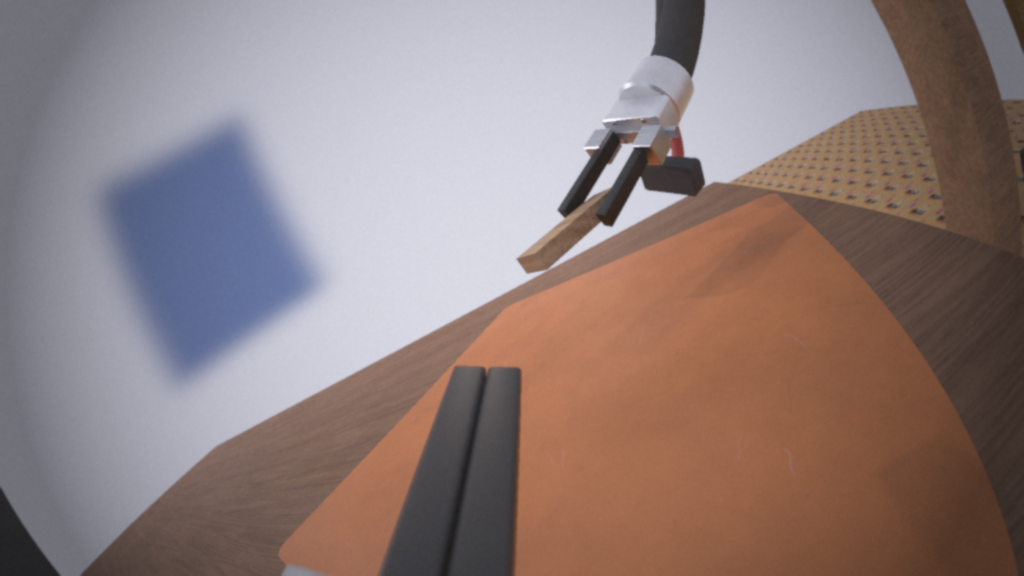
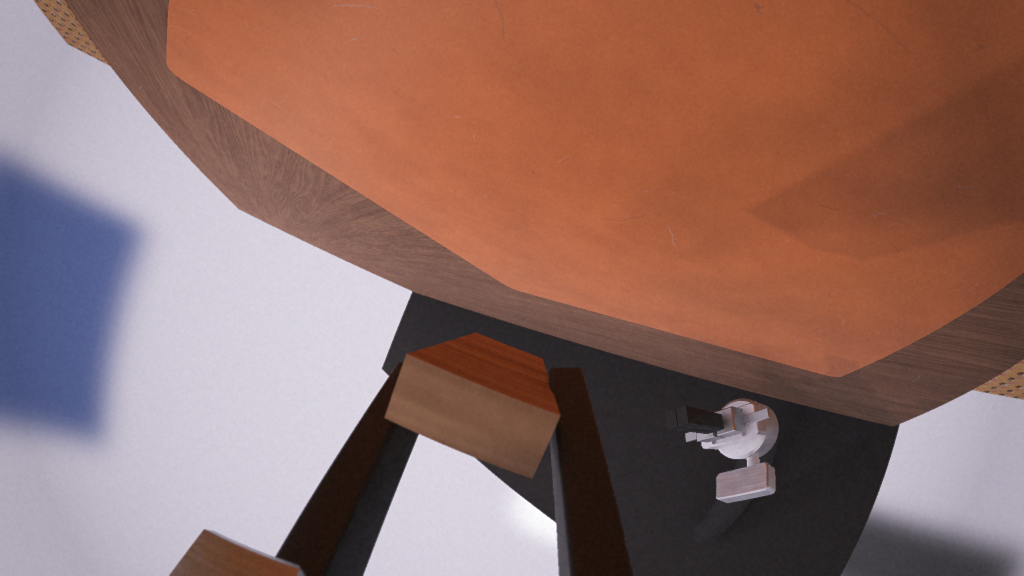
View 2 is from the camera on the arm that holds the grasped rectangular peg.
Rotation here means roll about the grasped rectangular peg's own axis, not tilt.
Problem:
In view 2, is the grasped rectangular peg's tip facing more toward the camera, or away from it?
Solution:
Away
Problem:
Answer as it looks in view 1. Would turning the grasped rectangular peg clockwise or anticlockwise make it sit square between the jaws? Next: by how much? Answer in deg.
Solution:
20.5° clockwise
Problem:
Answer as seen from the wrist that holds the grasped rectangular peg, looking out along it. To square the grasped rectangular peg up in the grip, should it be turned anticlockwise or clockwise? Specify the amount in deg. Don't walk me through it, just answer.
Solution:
20.5° anticlockwise
